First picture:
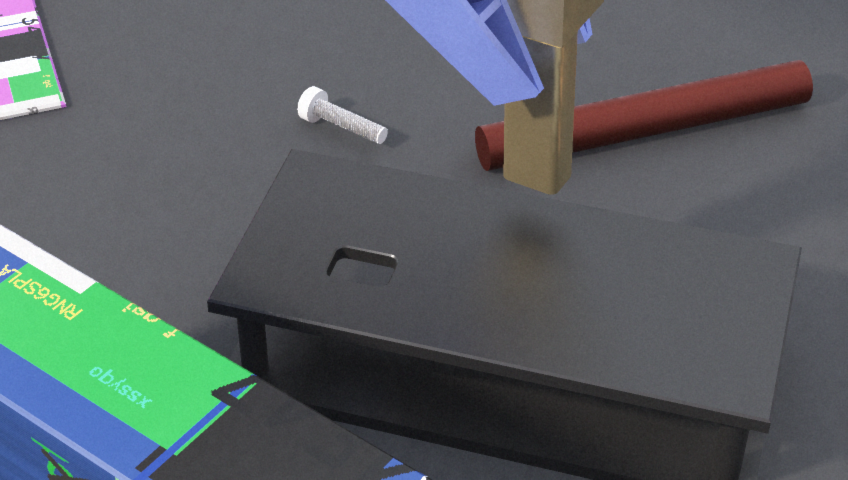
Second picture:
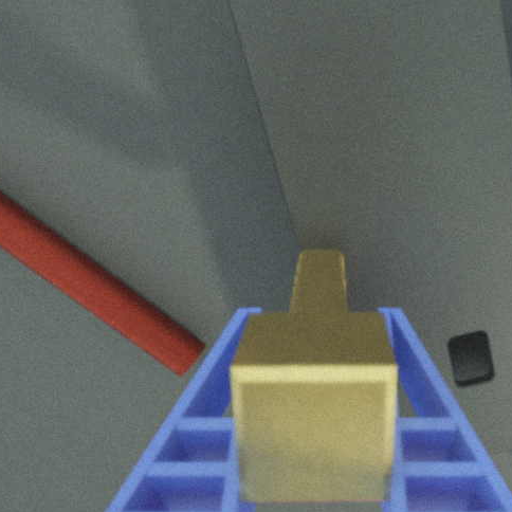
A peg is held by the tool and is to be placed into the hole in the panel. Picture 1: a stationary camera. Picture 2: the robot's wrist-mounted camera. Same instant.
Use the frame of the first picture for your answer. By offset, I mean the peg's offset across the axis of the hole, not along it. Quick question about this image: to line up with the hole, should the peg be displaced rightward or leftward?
It should be displaced leftward.

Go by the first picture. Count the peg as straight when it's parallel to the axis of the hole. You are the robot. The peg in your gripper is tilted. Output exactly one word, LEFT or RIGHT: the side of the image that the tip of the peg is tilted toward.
RIGHT

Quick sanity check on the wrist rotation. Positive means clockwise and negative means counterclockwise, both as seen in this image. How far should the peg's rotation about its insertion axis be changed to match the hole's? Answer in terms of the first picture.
-14°

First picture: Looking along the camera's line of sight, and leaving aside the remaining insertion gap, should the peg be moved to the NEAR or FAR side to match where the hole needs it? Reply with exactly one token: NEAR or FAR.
NEAR

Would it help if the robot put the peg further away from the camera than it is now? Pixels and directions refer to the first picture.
No
